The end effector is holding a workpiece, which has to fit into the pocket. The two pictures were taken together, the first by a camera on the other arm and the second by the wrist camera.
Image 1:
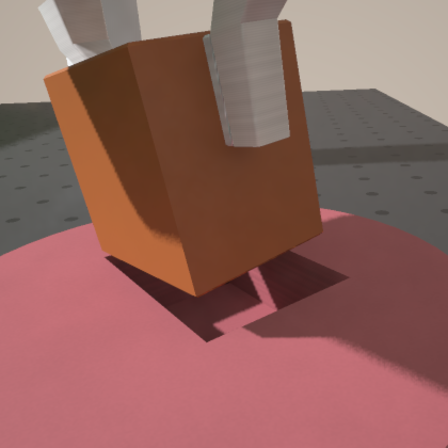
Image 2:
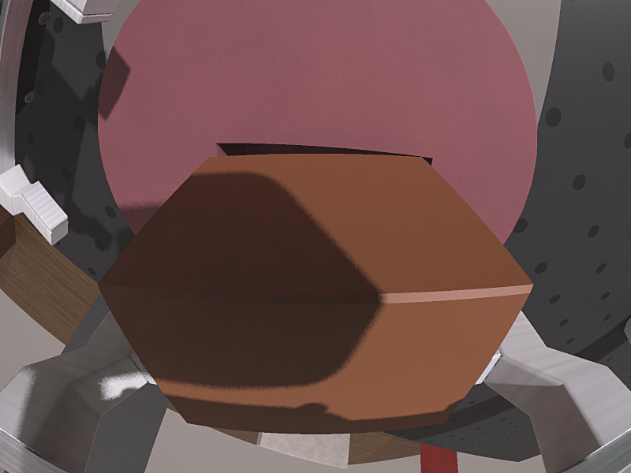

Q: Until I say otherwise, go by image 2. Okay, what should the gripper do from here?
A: Tilt the workpiece's rear end 6 deg left and 6 deg away from the camera, pivoting on its leading end. Move the workpiece 4.0 mm away from the camera. Then slide it straight in.
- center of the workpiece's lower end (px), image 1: (204, 244)
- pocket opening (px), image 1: (218, 266)
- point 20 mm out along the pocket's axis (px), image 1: (212, 203)
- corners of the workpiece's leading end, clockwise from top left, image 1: (106, 252), (208, 211), (319, 234), (198, 297)
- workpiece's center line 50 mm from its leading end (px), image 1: (158, 63)
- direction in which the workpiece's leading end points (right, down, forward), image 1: [0.19, 0.91, 0.36]
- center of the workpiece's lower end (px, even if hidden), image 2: (315, 221)
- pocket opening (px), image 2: (319, 216)
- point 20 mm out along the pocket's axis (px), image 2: (311, 257)
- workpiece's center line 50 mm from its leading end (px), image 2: (315, 374)
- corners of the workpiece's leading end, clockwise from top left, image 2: (212, 158), (418, 158), (398, 272), (232, 272)
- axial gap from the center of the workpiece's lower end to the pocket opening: 8.7 mm
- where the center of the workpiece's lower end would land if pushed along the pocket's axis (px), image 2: (318, 205)
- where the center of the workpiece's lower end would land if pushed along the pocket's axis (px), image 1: (207, 270)
